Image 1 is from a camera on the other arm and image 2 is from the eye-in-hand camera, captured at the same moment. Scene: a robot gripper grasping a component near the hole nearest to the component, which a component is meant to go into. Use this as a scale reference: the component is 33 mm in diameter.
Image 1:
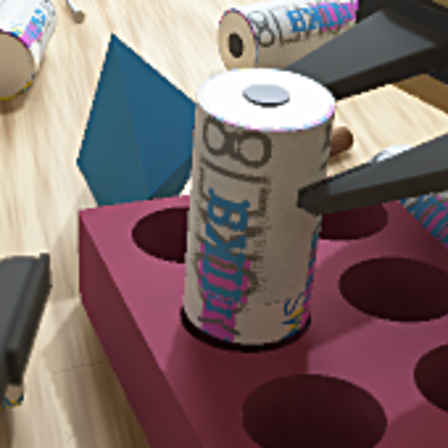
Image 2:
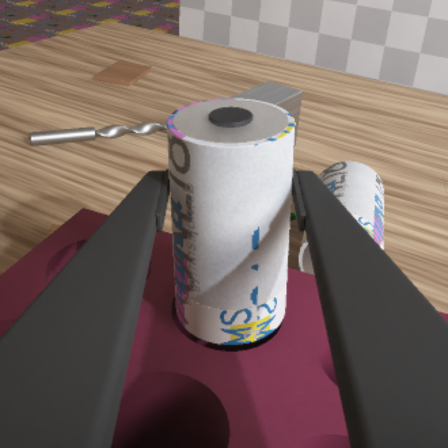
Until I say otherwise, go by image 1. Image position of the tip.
(246, 306)

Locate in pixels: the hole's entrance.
(245, 315)

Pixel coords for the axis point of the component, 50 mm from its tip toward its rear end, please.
(262, 138)

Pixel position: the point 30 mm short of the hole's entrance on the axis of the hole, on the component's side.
(250, 214)

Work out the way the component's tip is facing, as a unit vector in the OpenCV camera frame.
[-0.09, 0.85, 0.52]

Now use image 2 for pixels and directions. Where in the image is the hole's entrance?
(227, 308)

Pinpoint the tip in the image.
(230, 305)

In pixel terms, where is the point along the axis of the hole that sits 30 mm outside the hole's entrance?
(235, 226)

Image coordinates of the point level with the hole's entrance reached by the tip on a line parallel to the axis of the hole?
(230, 311)

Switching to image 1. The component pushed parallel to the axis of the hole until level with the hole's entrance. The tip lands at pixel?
(245, 313)

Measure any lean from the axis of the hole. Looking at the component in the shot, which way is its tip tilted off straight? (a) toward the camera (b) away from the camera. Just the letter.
b

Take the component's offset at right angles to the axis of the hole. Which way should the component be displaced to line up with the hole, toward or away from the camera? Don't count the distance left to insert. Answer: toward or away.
toward

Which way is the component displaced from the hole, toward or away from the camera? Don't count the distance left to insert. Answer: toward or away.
away

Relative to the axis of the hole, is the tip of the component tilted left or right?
Left

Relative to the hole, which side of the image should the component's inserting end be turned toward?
Right

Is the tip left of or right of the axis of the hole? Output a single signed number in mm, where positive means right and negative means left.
0.1

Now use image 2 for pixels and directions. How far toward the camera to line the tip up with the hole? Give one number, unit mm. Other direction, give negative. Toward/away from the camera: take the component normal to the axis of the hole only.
-0.9
